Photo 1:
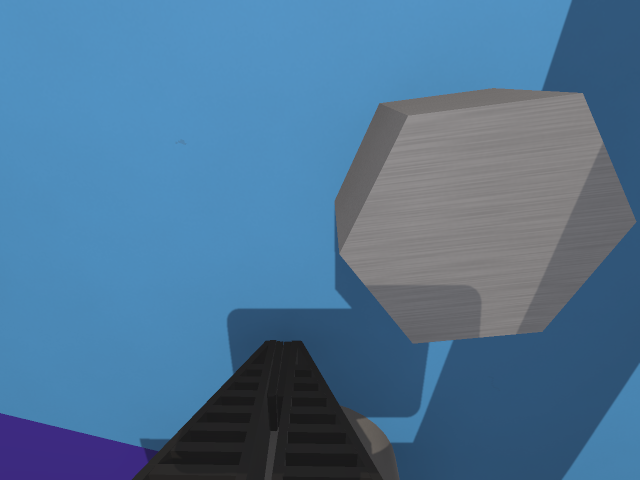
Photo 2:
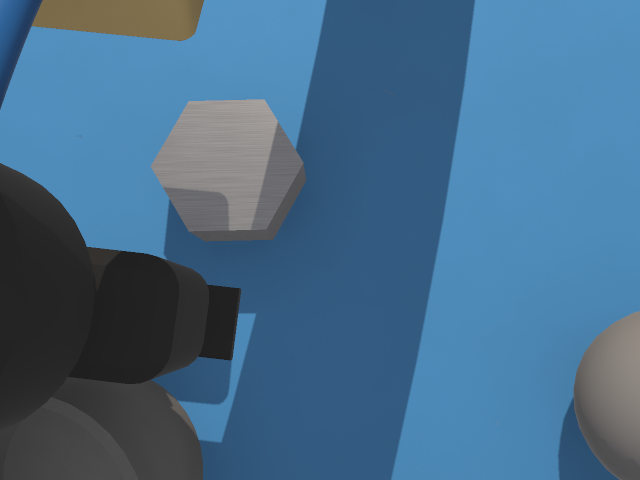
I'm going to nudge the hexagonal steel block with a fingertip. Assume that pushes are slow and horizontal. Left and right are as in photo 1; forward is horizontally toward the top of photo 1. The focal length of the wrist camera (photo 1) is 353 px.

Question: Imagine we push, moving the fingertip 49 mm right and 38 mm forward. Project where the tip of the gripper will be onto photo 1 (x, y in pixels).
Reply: (450, 255)

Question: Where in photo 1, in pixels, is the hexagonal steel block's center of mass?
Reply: (455, 209)

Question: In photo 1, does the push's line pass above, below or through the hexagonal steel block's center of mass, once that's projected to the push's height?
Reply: Below it

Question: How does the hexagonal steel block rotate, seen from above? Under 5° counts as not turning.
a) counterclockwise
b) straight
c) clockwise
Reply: a
